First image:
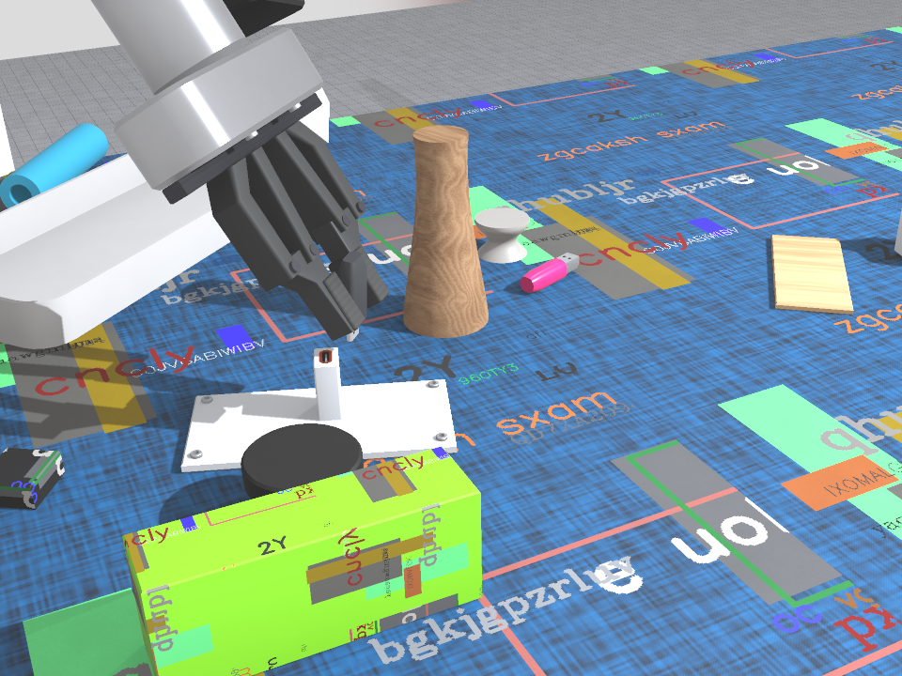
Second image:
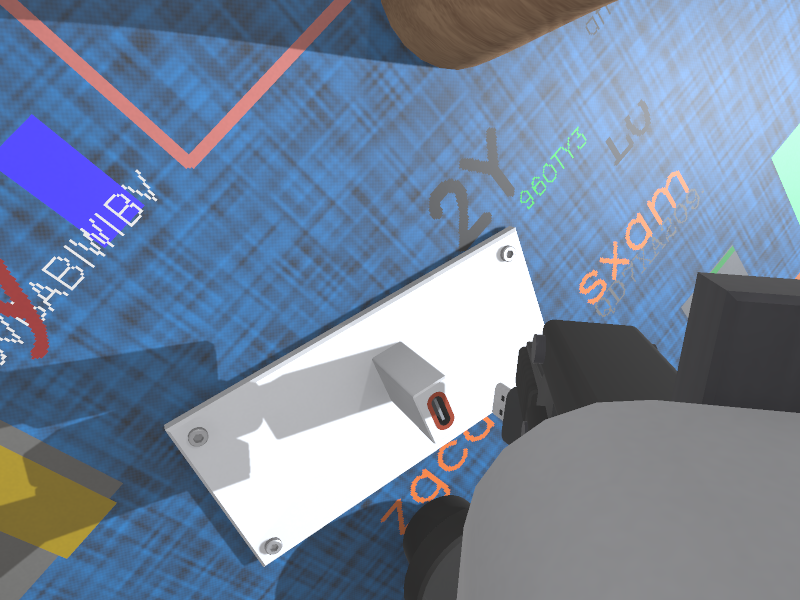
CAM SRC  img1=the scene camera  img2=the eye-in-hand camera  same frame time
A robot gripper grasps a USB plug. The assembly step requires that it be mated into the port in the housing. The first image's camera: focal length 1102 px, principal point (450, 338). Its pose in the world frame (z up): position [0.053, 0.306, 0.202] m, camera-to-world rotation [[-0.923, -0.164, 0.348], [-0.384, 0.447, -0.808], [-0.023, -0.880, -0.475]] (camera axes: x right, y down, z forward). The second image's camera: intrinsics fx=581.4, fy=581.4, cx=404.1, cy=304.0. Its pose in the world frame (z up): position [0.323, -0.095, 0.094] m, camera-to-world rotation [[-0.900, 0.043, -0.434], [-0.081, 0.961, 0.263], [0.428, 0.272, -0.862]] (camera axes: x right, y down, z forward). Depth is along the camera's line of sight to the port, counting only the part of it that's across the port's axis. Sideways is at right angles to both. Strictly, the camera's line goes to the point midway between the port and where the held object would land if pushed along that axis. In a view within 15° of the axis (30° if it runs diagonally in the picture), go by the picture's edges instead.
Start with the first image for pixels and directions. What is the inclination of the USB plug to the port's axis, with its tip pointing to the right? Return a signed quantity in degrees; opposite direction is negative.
-3
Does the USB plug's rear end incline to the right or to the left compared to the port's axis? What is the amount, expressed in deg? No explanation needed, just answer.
3 degrees right
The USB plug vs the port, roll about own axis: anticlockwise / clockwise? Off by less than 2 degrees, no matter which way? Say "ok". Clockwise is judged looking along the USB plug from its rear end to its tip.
Clockwise
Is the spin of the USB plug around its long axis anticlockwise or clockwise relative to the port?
Clockwise
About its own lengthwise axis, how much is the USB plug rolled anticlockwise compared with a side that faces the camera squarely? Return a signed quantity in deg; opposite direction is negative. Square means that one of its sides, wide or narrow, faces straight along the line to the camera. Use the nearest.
-25
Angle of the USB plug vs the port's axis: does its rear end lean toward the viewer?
Yes
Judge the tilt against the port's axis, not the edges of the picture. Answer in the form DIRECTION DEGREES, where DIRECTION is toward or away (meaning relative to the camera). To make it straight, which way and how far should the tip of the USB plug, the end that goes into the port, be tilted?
toward 5
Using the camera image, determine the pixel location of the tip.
(352, 336)
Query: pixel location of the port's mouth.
(325, 356)
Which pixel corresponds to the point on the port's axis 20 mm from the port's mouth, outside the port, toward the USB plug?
(321, 313)
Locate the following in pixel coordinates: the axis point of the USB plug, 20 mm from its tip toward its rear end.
(352, 294)
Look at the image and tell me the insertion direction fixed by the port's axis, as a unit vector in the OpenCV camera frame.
[0.02, 0.88, 0.48]
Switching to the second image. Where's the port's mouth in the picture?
(440, 411)
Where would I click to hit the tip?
(497, 398)
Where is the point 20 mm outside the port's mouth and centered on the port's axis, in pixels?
(486, 451)
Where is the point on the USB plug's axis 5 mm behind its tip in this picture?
(510, 407)
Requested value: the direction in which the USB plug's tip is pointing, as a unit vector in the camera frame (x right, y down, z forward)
[-0.50, -0.32, 0.80]
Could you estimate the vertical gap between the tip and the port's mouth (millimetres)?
8
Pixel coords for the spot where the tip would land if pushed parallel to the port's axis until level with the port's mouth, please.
(478, 384)
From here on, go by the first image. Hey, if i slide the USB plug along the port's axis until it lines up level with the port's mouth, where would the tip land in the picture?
(354, 354)
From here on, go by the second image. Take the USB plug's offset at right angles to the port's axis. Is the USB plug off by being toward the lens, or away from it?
Away from the lens, 4 mm.
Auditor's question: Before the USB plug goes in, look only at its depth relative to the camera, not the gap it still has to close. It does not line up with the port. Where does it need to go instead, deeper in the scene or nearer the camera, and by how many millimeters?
Nearer the camera, 4 mm
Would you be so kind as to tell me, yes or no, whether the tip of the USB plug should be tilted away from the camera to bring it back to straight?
Yes
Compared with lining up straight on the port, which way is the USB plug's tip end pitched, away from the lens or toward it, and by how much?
Toward the lens, 6°
